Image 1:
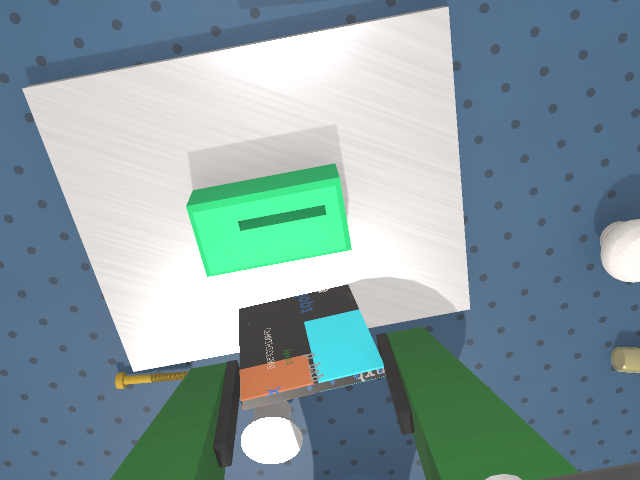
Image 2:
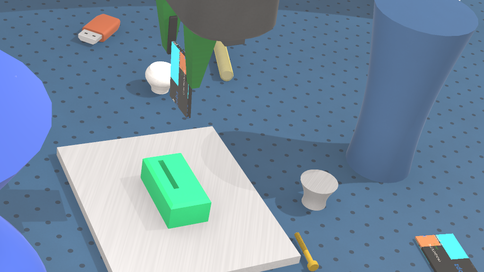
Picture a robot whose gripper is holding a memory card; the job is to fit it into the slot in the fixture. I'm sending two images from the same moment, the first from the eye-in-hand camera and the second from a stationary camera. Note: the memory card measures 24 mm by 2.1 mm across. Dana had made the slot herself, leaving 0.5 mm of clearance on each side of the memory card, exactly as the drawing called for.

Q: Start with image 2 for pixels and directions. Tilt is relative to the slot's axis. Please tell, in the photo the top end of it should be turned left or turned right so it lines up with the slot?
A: right
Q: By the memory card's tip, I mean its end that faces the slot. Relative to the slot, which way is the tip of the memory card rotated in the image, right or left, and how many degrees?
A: Right, 4.8 degrees
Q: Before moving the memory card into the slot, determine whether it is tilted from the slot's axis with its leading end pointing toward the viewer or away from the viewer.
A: toward
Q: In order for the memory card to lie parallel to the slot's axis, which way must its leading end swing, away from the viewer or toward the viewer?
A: away
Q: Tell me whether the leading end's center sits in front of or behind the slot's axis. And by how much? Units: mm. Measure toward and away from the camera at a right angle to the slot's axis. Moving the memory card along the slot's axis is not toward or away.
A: behind, 2.7 mm
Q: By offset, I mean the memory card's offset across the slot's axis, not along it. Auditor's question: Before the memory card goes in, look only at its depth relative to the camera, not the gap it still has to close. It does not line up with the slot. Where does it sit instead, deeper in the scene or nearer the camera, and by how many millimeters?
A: Deeper in the scene, 2.7 mm
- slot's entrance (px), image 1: [282, 217]
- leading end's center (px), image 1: [294, 300]
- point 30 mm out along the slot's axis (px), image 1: [283, 266]
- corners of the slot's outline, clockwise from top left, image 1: [237, 221], [324, 204], [326, 214], [240, 231]
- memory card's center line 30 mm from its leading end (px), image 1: [312, 381]
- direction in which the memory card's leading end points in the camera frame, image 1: [-0.14, -0.35, 0.93]
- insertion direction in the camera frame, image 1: [-0.07, -0.41, 0.91]
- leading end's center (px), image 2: [179, 106]
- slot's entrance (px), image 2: [168, 174]
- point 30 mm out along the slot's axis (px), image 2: [174, 129]
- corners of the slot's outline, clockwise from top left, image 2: [157, 160], [162, 159], [179, 188], [174, 189]
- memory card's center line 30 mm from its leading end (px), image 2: [182, 55]
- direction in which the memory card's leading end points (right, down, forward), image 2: [-0.08, 0.84, 0.53]
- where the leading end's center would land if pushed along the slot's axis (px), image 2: [170, 171]
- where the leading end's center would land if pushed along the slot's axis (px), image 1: [290, 223]
